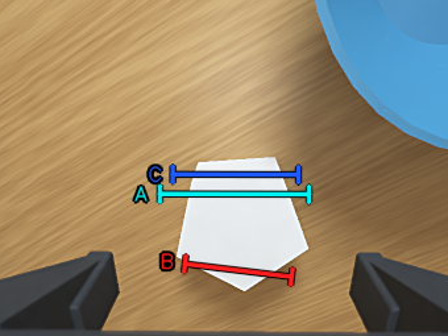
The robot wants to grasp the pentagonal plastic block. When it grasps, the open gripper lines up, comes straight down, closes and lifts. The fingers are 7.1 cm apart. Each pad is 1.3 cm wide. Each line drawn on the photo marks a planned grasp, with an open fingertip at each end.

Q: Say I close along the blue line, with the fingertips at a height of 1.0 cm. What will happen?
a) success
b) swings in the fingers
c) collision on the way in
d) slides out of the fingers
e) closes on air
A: a
